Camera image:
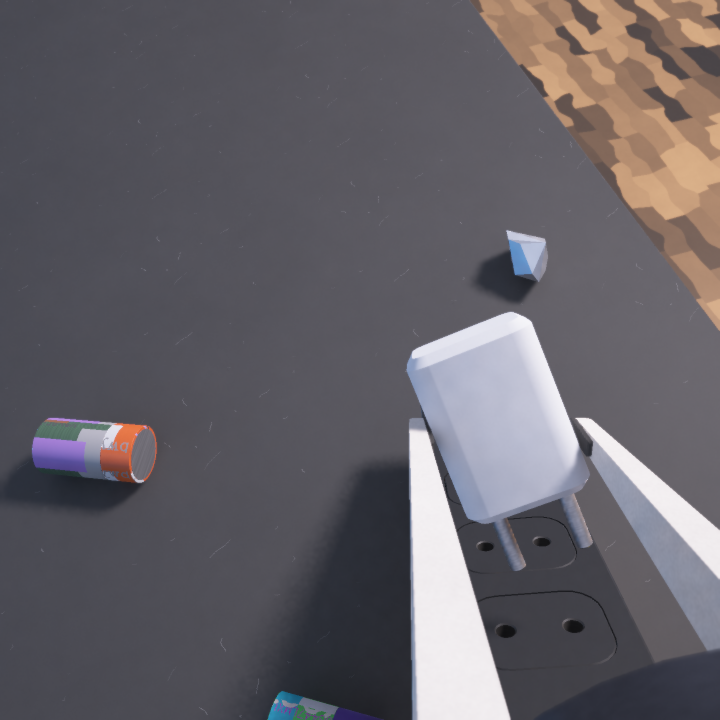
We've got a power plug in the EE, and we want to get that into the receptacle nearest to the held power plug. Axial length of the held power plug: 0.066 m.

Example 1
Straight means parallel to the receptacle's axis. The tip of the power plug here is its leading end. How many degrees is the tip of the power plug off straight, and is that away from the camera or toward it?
8°, toward the camera
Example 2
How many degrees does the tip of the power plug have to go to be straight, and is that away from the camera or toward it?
8°, away from the camera
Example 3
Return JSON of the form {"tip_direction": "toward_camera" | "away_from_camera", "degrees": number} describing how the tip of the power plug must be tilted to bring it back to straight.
{"tip_direction": "away_from_camera", "degrees": 8}
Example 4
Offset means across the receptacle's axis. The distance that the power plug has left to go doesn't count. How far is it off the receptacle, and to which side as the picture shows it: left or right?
4.2 mm to the right
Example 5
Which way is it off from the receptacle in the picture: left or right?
Right
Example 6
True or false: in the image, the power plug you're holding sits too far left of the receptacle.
False
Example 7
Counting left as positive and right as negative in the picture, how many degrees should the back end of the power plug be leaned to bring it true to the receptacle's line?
-18°
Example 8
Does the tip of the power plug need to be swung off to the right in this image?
No.
